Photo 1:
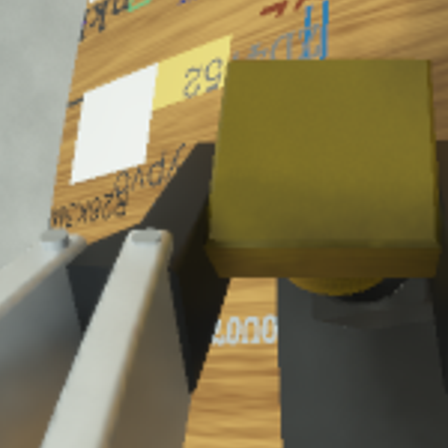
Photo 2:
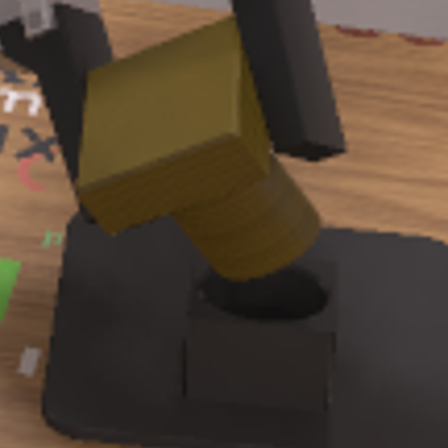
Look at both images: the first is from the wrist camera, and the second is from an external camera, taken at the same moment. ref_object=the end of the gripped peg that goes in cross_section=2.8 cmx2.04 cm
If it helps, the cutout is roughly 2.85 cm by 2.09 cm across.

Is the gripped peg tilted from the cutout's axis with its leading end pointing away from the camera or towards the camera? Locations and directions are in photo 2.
Away
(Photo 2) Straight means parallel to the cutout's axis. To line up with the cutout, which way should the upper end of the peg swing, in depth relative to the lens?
Away from the lens
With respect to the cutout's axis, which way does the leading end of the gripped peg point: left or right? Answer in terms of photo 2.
Right
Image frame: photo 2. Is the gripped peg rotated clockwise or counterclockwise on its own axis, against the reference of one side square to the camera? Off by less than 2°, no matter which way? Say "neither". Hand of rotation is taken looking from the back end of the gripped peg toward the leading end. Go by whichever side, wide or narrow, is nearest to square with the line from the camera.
Clockwise
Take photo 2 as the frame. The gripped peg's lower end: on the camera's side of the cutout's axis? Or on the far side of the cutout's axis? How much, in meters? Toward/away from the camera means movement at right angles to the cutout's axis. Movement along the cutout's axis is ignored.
Far side, 0.001 m
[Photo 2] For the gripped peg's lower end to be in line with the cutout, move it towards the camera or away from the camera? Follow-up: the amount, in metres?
Towards, 0.001 m
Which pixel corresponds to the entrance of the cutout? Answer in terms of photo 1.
(363, 261)
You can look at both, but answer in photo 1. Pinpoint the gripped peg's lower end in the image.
(335, 254)
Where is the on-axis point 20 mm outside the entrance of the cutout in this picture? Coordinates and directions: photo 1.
(316, 245)
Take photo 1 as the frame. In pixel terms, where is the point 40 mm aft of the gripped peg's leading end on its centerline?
(327, 169)
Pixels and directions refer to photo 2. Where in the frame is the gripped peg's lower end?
(266, 241)
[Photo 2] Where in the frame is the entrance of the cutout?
(264, 289)
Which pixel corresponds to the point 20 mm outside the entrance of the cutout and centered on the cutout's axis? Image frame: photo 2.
(271, 219)
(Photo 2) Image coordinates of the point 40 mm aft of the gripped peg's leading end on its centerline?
(178, 127)
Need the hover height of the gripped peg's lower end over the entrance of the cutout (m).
0.013 m
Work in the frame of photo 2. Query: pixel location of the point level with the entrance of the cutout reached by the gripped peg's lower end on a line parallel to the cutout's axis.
(261, 286)
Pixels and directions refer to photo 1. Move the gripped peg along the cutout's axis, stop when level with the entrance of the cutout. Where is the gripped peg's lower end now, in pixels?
(365, 264)
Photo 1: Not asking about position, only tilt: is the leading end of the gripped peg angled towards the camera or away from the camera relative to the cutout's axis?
Away
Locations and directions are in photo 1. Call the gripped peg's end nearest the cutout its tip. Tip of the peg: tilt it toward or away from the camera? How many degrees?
Toward, 27°
